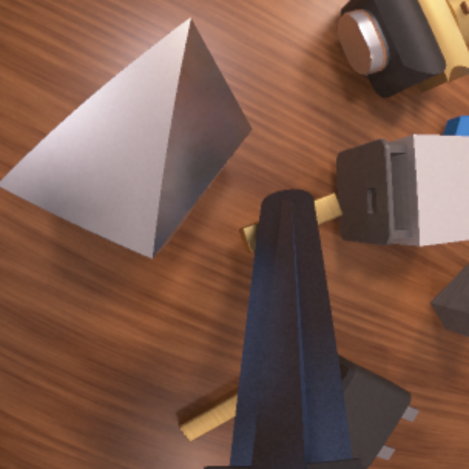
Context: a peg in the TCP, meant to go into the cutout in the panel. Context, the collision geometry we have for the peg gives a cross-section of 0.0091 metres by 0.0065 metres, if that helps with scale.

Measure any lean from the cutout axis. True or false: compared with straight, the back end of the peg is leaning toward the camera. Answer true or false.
true
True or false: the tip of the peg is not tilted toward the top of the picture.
False
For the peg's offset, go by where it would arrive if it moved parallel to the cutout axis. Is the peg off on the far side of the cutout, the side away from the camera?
Yes
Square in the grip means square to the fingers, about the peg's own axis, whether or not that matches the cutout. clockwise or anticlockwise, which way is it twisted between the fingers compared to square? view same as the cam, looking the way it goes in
anticlockwise
